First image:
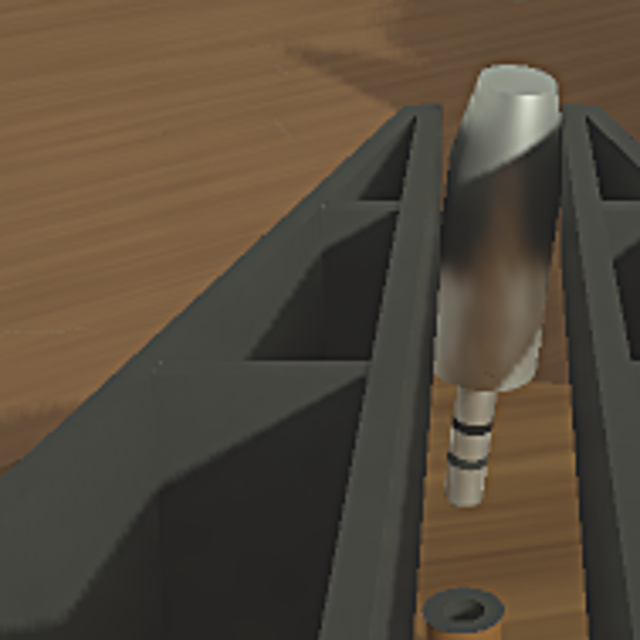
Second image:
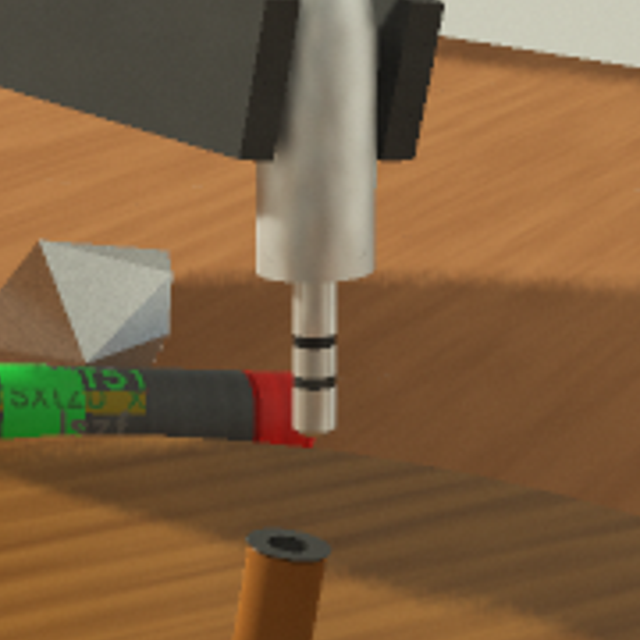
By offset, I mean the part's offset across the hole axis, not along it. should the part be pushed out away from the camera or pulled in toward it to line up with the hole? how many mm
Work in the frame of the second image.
pushed out away from the camera, 0.7 mm

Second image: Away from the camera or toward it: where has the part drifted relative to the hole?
Toward it

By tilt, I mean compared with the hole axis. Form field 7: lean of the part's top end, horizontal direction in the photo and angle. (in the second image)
Left, 9°
